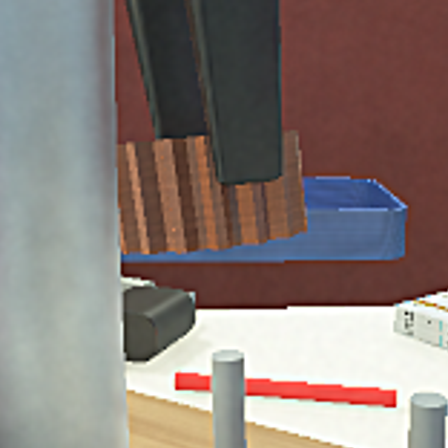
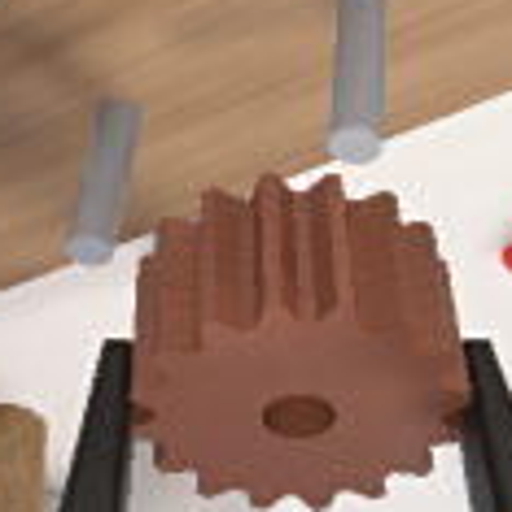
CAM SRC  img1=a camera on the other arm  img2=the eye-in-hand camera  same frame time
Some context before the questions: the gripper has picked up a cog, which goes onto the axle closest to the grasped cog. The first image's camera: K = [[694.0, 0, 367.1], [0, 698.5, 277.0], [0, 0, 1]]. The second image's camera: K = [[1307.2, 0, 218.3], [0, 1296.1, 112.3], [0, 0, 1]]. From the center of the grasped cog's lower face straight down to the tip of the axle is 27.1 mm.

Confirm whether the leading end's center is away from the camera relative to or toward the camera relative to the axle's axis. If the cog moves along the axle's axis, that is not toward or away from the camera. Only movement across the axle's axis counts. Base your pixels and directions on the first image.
toward
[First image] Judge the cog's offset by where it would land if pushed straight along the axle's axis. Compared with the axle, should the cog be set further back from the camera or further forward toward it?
Further back
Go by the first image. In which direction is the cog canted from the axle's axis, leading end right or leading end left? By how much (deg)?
right, 5°
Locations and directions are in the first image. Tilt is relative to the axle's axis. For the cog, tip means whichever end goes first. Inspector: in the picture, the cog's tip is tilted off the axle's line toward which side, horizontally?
Right
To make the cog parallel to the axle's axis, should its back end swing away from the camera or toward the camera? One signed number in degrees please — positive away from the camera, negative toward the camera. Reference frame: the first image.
-5
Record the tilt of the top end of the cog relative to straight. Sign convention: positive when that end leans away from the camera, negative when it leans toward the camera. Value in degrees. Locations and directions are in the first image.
5°
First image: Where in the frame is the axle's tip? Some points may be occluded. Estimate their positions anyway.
[227, 355]
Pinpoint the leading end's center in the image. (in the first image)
[216, 238]
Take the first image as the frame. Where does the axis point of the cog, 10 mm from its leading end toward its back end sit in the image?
[209, 187]
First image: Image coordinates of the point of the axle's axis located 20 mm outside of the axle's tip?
[225, 264]
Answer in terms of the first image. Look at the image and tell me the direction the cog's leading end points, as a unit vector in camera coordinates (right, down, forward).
[0.09, 0.98, 0.19]
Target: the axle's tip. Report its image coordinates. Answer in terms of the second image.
[355, 146]
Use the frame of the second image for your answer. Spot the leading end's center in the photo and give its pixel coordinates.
[291, 283]
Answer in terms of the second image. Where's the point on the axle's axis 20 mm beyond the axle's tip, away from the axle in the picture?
[350, 261]
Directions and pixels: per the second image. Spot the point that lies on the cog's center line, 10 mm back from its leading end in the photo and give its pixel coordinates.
[295, 350]
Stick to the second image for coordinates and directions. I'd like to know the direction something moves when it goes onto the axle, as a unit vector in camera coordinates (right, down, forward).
[0.11, -0.69, 0.71]
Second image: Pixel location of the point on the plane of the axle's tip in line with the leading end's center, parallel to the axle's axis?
[305, 122]
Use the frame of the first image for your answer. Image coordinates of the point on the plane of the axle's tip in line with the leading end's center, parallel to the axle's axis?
[219, 368]
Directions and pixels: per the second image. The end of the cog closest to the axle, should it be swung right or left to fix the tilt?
It should be swung right.
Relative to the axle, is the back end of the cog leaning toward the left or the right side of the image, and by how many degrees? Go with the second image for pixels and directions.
Toward the right side, 6 degrees
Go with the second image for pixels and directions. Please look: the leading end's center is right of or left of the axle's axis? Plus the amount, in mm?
left, 6.8 mm
